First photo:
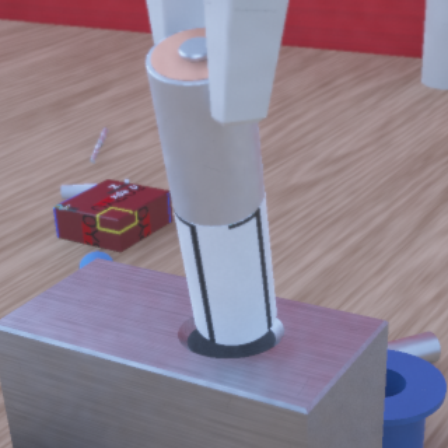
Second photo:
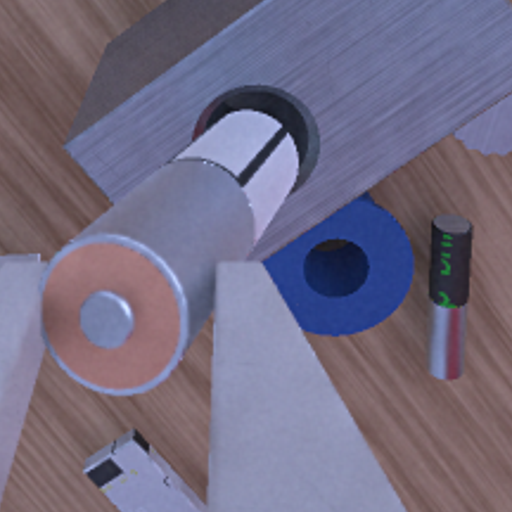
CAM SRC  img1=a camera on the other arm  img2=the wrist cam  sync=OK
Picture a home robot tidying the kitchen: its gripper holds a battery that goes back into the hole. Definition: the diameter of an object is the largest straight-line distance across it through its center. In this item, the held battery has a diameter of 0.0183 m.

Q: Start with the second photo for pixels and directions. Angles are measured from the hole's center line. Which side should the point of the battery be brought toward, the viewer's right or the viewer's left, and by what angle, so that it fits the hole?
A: The viewer's left, 14°

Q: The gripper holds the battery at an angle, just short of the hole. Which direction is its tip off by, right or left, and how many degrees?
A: Right, 14 degrees

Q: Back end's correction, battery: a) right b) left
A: a

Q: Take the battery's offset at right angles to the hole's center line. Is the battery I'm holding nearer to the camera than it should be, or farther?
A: It's farther than it should be.

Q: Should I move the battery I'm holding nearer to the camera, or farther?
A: I should move it nearer.

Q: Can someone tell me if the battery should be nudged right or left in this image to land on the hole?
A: It should be nudged right.

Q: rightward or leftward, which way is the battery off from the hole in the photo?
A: leftward

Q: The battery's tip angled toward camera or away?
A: away

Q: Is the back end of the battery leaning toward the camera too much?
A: Yes
